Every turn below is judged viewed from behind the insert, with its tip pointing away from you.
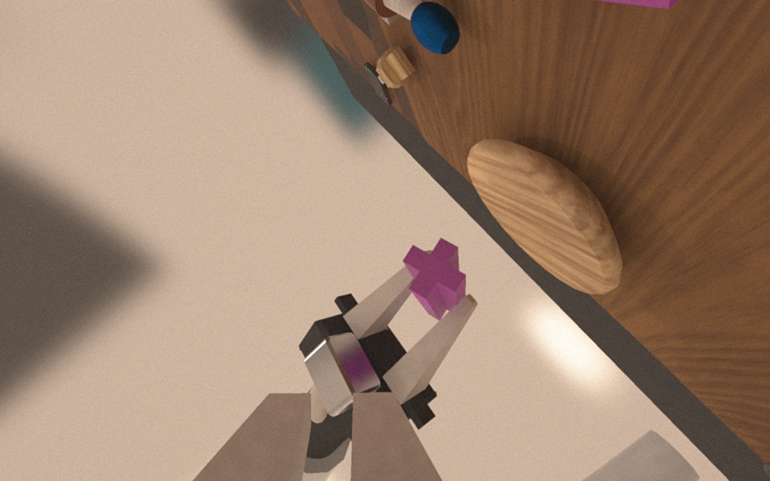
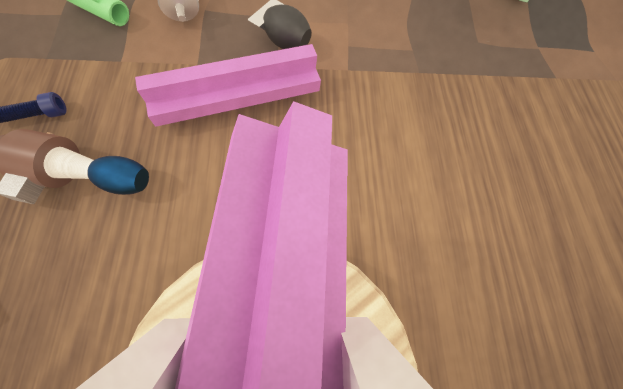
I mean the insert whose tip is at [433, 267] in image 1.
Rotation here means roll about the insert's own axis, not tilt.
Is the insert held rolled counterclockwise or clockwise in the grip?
Clockwise
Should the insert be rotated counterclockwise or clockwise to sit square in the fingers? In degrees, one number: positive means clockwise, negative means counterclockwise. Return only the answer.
-20
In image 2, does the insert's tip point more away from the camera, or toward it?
Away
